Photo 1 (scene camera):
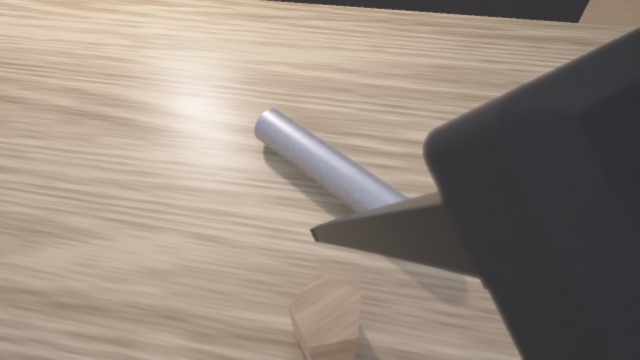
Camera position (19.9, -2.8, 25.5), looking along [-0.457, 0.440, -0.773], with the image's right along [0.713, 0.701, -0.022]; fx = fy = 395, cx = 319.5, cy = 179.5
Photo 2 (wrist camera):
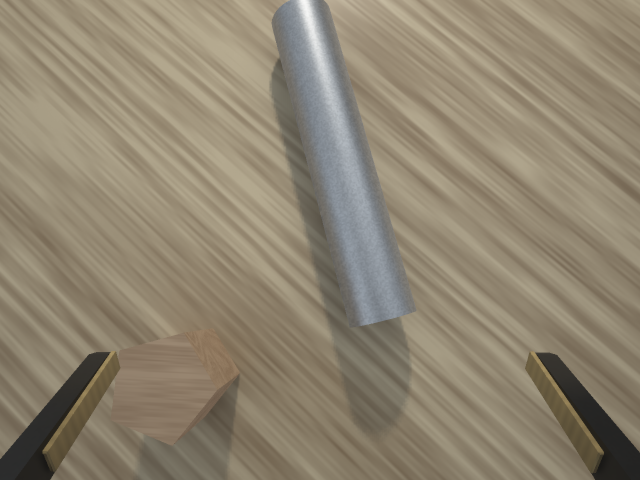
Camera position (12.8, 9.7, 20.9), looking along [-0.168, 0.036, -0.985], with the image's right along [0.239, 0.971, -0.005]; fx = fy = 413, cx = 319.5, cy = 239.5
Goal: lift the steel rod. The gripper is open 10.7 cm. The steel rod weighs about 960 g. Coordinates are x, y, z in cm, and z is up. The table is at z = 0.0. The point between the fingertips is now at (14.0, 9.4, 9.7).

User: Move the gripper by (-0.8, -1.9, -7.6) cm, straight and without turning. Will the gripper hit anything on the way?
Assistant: Yes.

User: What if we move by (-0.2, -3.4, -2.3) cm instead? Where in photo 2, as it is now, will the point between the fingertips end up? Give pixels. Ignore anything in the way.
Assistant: (214, 370)

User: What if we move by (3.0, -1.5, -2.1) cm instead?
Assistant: (296, 463)

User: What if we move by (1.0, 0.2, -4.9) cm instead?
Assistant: (335, 370)

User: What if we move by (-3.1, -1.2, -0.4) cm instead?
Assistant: (253, 260)

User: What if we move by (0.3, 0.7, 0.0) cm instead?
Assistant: (349, 364)

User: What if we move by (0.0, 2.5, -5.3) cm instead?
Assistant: (383, 328)
